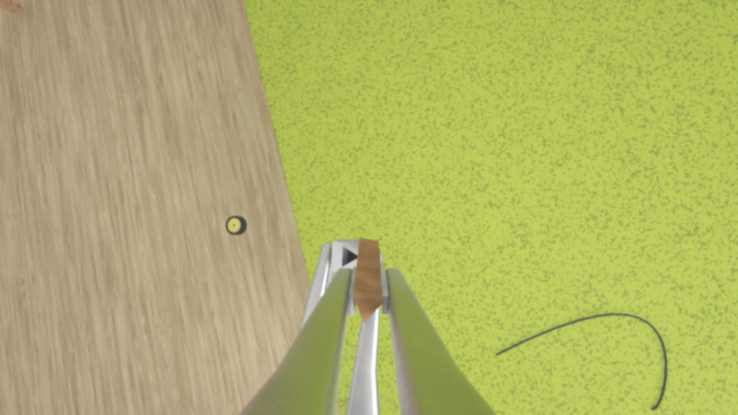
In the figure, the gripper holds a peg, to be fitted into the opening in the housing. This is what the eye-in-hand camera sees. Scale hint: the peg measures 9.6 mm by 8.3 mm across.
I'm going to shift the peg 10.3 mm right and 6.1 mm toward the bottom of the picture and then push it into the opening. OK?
Not yet. That move goes the wrong way. Swing the peg's back end 4° left and 15° toward the top of the picture, pivoting on its tip. Turn it 20° clockwise, as seen from its back end. Move the peg 10.3 mm left and 6.1 mm toward the bottom of the picture. Then guide it straight in.
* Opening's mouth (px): [348, 256]
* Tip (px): [368, 244]
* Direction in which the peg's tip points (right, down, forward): [-0.01, -0.16, 0.99]
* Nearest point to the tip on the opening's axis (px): [347, 256]
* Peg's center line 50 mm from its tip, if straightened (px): [357, 245]
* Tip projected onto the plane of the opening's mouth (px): [368, 244]
